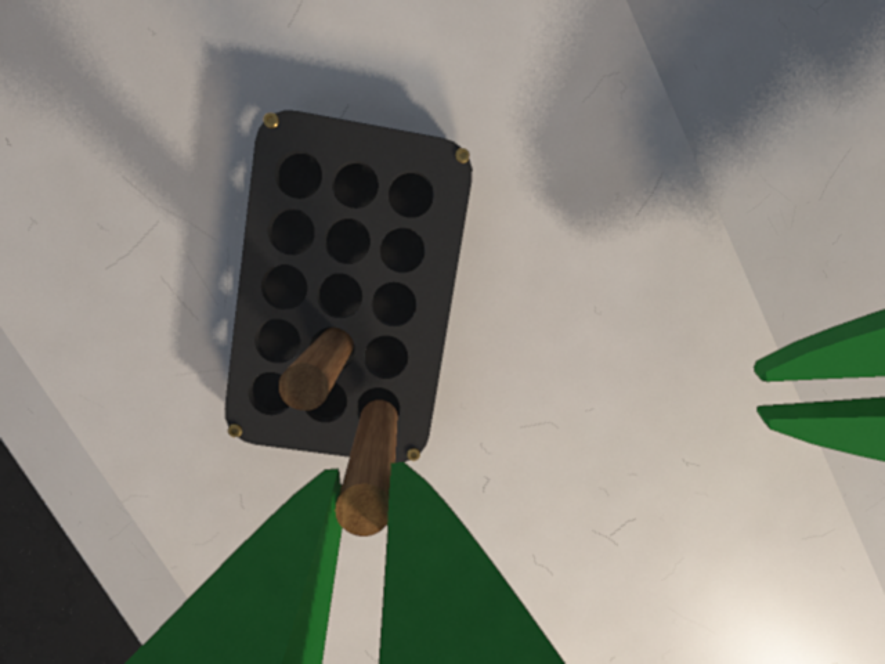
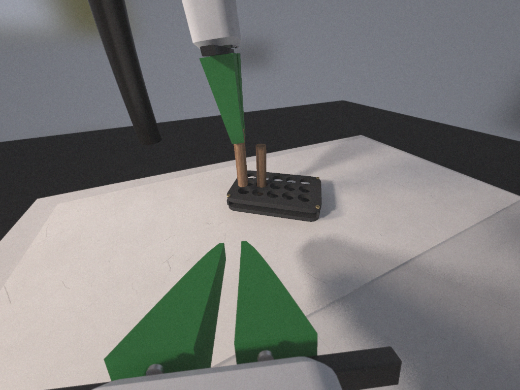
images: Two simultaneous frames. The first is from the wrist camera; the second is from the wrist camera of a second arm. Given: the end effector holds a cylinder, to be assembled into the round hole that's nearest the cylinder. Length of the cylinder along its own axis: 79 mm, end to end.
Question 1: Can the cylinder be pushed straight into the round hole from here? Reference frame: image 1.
Yes. It's lined up and straight, so slide it straight in.
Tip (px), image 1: [379, 417]
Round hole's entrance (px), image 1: [378, 408]
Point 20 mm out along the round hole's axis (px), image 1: [375, 423]
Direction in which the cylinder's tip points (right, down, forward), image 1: [-0.06, -0.14, 0.99]
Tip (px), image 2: [243, 184]
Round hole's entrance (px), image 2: [244, 190]
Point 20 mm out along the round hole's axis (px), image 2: [243, 179]
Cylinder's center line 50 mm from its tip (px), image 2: [240, 152]
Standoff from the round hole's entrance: 11.4 mm
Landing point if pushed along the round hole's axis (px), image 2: [243, 190]
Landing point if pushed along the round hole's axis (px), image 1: [380, 409]
